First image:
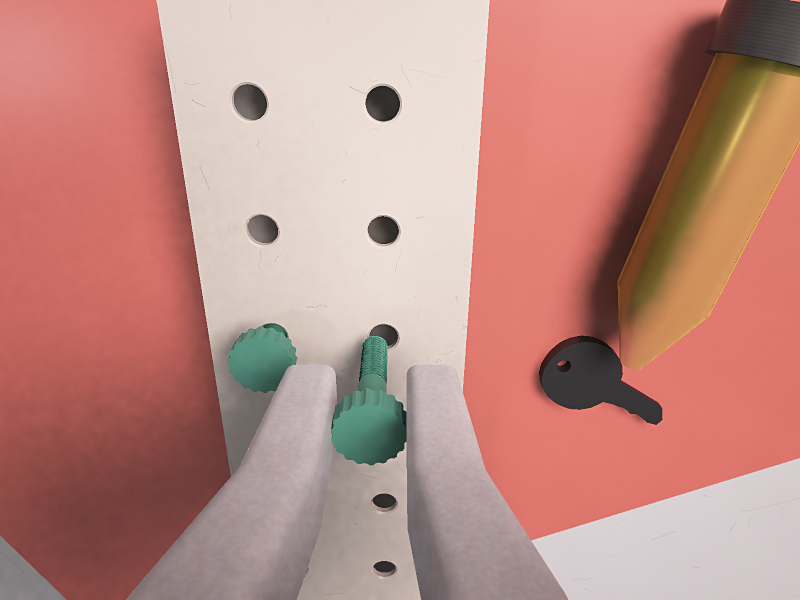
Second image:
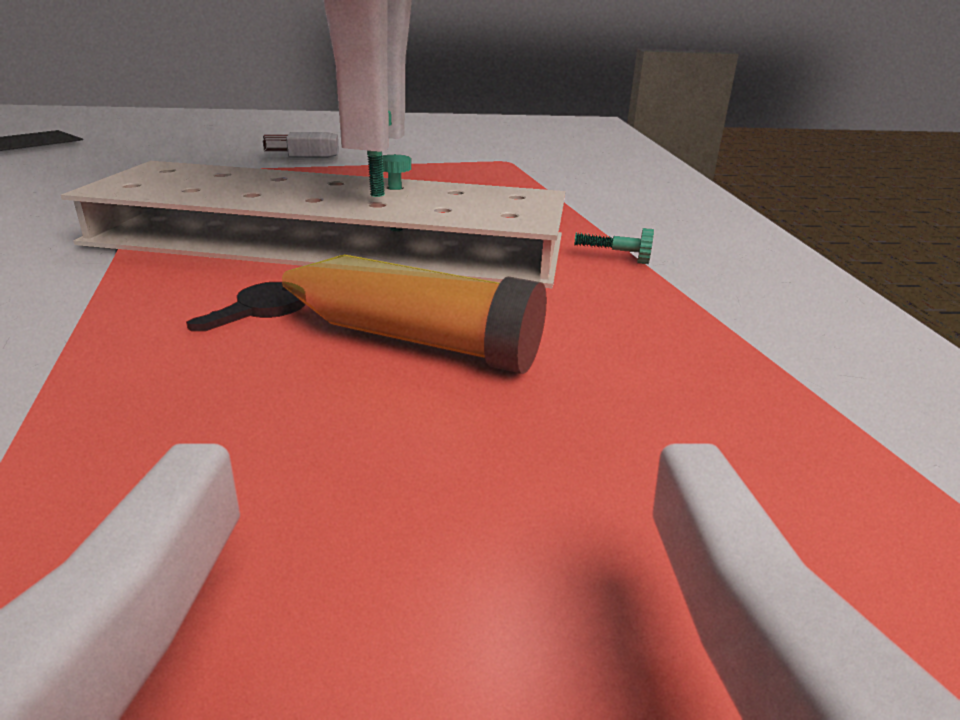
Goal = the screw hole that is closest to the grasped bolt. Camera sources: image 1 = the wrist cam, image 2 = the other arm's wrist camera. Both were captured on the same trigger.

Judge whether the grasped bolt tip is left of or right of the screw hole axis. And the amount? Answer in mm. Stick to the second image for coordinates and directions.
0.3 mm right

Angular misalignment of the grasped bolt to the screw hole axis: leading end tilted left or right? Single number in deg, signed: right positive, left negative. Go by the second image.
1

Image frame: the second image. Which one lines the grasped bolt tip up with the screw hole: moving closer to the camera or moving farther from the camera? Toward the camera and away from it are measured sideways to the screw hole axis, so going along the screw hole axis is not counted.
Closer

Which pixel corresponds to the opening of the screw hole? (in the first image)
(383, 338)

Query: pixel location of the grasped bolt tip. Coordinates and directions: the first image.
(375, 346)

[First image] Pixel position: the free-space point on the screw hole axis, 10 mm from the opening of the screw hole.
(382, 360)

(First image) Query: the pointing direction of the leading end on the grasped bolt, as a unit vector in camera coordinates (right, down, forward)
[-0.01, -0.45, 0.89]

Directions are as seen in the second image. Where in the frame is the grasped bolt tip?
(377, 195)

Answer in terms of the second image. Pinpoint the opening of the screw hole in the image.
(377, 204)

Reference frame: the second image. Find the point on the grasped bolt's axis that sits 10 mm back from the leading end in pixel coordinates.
(375, 169)

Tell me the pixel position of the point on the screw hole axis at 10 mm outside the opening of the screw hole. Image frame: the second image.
(376, 179)

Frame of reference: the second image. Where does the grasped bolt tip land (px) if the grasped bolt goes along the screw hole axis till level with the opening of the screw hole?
(378, 203)

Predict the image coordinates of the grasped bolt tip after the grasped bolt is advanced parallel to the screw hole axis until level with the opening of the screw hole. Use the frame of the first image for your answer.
(375, 339)
